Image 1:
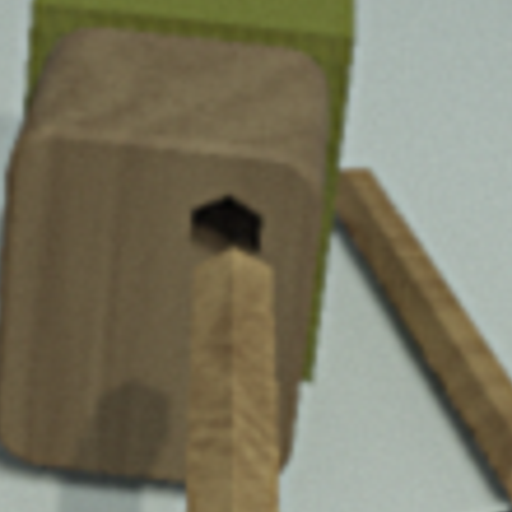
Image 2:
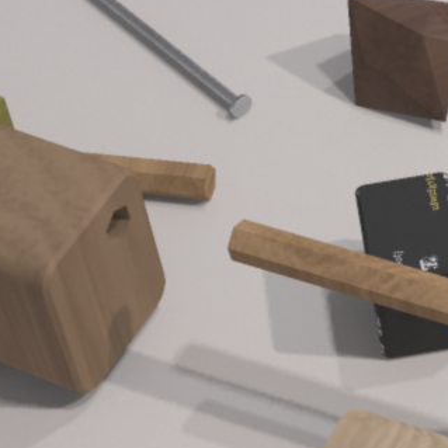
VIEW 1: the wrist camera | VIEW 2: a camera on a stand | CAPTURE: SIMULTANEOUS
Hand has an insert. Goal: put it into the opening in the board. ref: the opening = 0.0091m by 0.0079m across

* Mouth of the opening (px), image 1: (225, 231)
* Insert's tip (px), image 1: (232, 288)
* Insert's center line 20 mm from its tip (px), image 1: (232, 383)
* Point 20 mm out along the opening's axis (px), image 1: (213, 310)
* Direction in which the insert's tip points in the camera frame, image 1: [0.00, -0.44, 0.90]
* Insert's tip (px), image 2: (237, 239)
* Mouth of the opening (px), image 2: (118, 225)
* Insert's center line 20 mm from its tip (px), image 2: (326, 265)
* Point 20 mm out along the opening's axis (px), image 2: (199, 254)
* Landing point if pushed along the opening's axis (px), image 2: (116, 196)
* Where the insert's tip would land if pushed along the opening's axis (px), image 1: (248, 174)
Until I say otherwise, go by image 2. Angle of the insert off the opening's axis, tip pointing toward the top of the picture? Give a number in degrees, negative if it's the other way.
-3
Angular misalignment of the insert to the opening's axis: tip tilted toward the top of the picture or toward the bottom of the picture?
Down
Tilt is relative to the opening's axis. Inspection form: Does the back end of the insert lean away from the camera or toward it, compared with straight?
The back end leans 2° away from the camera.
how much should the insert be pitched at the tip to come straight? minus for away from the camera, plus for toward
-2°
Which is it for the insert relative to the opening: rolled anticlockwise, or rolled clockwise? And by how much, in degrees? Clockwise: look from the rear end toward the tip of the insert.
6° anticlockwise
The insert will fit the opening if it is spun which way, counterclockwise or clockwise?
clockwise
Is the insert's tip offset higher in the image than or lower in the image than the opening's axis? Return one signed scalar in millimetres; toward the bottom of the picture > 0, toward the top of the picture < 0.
-5
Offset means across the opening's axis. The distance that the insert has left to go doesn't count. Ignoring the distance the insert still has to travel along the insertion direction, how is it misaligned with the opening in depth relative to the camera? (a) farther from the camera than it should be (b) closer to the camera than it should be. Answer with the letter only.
b
